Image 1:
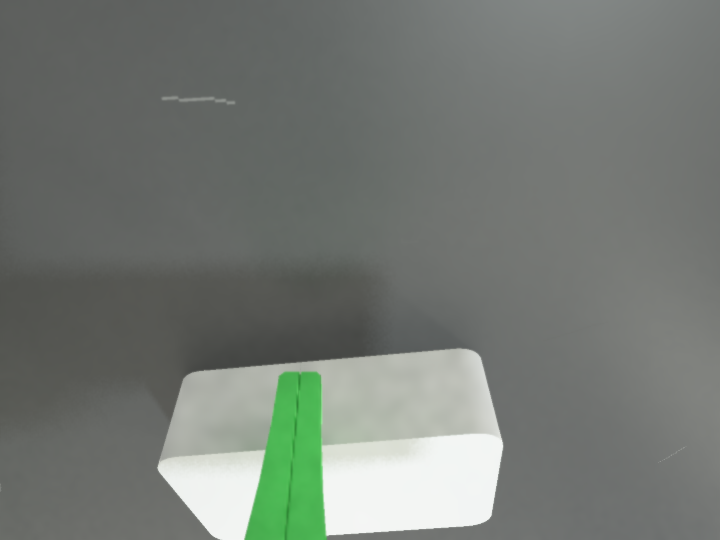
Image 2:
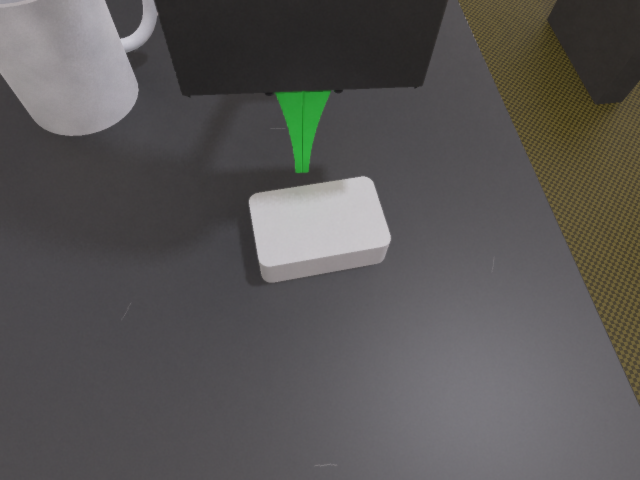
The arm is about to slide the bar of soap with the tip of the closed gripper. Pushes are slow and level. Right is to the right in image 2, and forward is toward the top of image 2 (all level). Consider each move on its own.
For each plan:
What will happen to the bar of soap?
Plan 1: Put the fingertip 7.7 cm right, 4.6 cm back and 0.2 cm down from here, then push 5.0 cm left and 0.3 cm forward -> It slides along with almost no turn.
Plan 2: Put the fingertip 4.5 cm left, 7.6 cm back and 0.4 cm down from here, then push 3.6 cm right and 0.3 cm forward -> It slides, and turns counterclockwise by about 10° (seen from above).
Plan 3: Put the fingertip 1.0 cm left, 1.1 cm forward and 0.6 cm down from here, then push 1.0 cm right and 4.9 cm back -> It slides, and turns counterclockwise by about 10° (seen from above).
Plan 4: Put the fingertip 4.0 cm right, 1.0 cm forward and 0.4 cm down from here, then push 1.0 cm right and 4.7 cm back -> It slides, and turns clockwise by about 30° (seen from above).
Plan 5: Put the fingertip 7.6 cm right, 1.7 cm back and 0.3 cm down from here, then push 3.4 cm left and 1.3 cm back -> It slides along with almost no turn.
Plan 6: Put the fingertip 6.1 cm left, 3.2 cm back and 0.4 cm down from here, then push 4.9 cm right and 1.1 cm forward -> It slides, and turns clockwise by about 15° (seen from above).
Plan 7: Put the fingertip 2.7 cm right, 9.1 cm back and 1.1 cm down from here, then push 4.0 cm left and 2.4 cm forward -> It slides, and turns clockwise by about 10° (seen from above).
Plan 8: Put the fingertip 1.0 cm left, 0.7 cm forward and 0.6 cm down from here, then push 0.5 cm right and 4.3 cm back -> It slides, and turns counterclockwise by about 15° (seen from above).
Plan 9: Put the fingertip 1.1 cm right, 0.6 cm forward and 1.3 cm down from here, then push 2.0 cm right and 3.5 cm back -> It slides, and turns clockwise by about 25° (seen from above).
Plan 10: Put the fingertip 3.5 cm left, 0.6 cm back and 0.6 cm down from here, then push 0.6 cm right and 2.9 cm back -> It slides, and turns counterclockwise by about 15° (seen from above).
